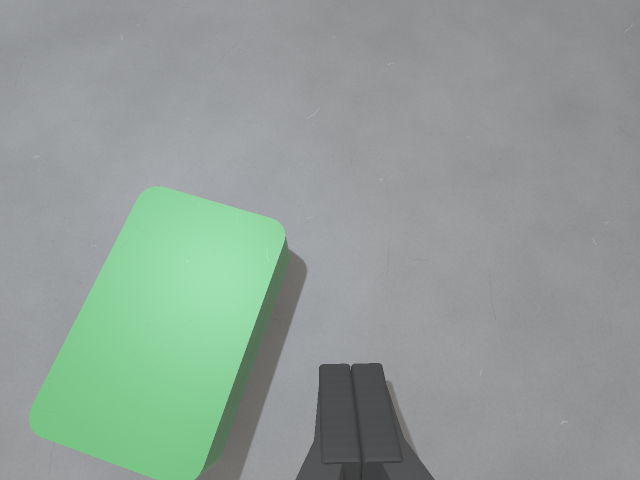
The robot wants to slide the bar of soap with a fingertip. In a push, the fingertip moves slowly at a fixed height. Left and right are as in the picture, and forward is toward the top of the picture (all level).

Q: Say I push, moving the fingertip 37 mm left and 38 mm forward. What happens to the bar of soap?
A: It slides, and turns counterclockwise by about 25° (seen from above).
